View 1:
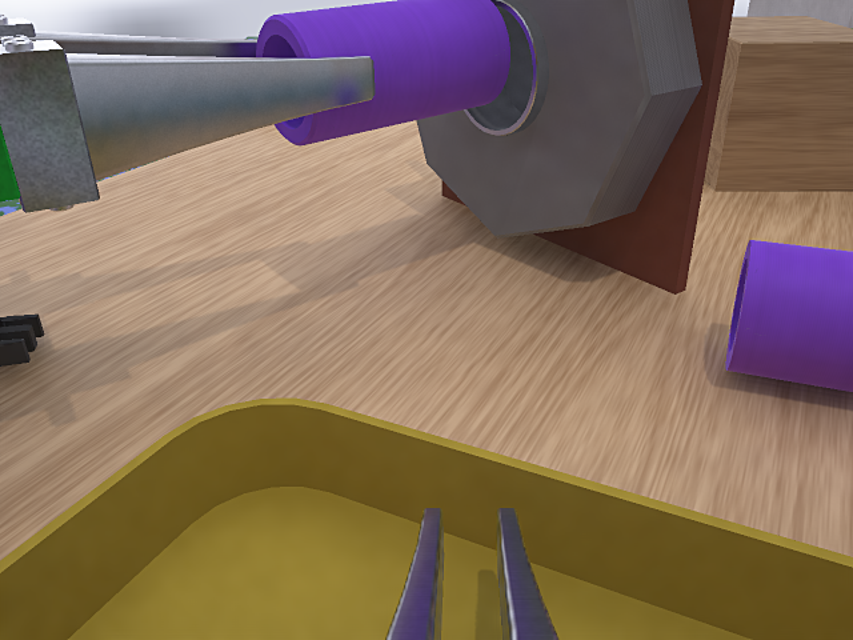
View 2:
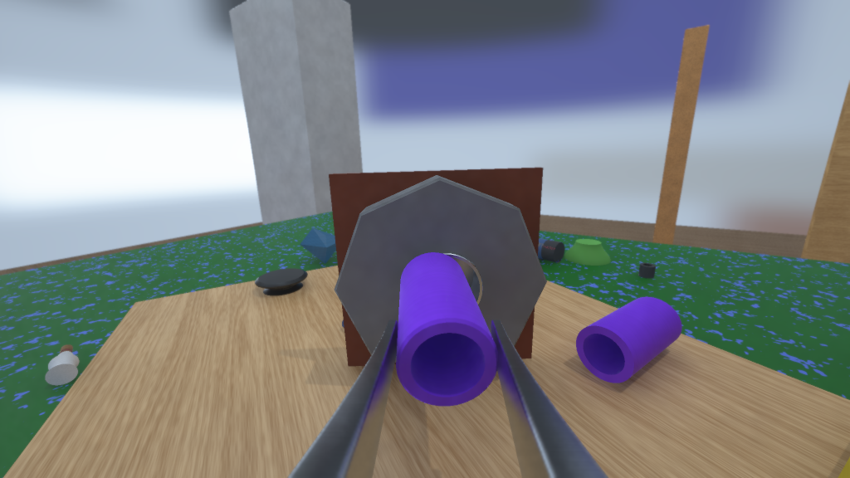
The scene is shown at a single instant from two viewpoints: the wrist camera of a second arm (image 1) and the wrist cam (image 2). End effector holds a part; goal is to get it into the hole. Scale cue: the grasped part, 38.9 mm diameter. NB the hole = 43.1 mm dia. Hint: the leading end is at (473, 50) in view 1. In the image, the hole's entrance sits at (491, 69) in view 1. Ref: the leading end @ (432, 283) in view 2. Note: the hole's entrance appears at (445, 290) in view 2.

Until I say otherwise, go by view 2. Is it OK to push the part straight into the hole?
Not yet. Move the part 7 mm right and 7 mm farther from the camera. Then guide it straight in.
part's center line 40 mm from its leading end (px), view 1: (382, 66)
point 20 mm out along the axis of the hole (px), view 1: (447, 76)
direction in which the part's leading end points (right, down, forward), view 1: [0.80, -0.32, 0.51]
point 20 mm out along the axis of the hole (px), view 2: (448, 304)
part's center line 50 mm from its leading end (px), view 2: (440, 327)
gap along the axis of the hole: 2 mm
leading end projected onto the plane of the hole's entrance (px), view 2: (432, 281)
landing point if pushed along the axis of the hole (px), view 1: (478, 49)
